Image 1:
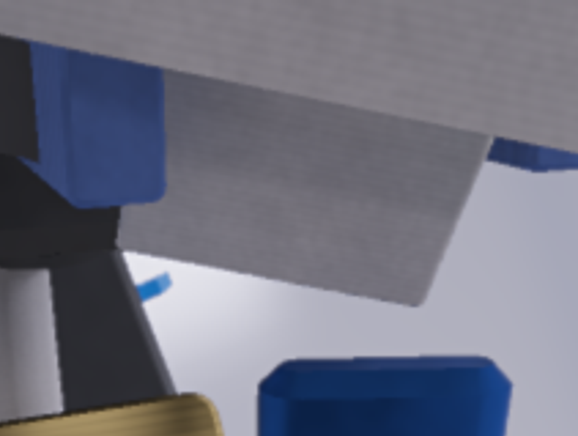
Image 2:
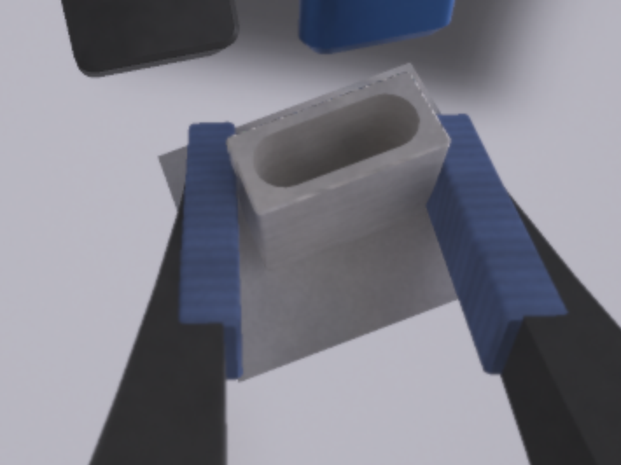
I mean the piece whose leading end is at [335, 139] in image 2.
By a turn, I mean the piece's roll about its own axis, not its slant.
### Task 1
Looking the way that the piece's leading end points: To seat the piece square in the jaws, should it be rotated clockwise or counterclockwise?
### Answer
counterclockwise
